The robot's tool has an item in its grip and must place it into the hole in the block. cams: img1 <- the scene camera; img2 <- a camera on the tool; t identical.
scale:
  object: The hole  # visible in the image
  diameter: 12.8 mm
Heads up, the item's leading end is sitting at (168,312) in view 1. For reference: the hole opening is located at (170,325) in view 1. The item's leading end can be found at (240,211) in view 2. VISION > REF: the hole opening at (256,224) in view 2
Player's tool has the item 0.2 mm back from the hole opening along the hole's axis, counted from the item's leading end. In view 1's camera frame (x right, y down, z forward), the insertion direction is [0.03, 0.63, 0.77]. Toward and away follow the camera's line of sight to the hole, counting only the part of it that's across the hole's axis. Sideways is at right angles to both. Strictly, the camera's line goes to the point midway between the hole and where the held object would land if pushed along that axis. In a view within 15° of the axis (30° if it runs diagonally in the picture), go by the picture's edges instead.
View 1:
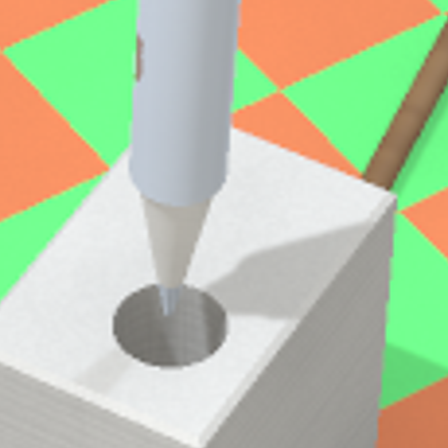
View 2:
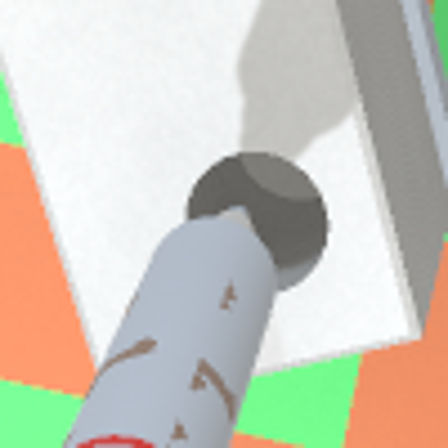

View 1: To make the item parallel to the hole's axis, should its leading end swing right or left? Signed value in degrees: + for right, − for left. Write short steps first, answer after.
Leading end at (168,312)
30 mm back along its center line: (181,119)
If it were straight, that would be at (175,116)
The difference has a component of 6.5 px right
At about 9.54 px/mm, that's 6.5 / 9.54 = 0.7 mm
Its rear end leans asin(0.7 / 30) = 1° that way, so its leading end points left
=> 1
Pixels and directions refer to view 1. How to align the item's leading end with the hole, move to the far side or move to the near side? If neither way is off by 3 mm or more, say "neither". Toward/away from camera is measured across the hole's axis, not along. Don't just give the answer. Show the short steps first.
View 1: leading end at (168,312), hole at (170,325)
View 2: leading end at (240,211), hole at (256,224)
Let g be the gap along the axis, d the offset away from view 1's camera, and s the offset to the right in view 1
s ≈ -0.2 mm
In view 1 it looks 1.4 mm out along the axis: 0.68 g + 0.73 d = 1.4
In view 2 it looks -1.8 mm across the axis (right is positive): -0.93 d + 0.36 s = -1.8
Solving: g = 0.1 mm, d = 1.9 mm
=> neither
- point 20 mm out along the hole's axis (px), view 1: (174,196)
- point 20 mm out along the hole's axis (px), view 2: (226,288)
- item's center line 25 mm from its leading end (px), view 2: (209,290)
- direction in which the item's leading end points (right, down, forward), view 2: [0.05, -0.48, 0.88]
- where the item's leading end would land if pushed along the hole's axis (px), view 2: (240,210)
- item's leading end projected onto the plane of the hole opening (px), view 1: (168,313)
